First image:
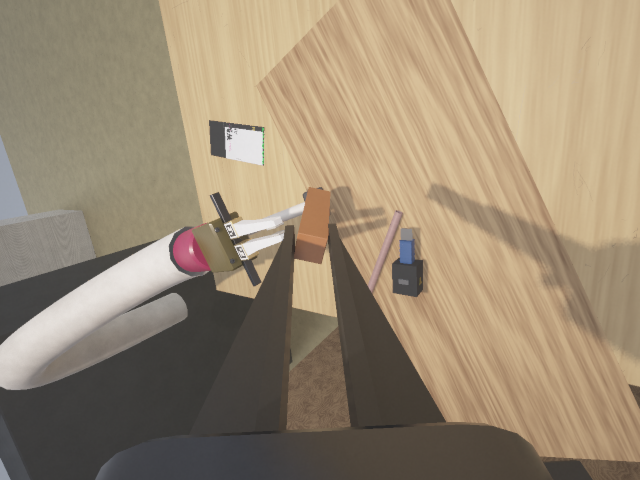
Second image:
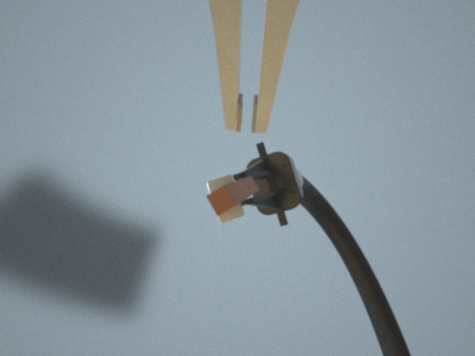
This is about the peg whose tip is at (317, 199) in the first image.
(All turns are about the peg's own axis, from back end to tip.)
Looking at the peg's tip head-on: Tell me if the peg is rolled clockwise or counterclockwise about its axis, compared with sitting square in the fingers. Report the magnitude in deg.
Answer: Counterclockwise, 14 degrees
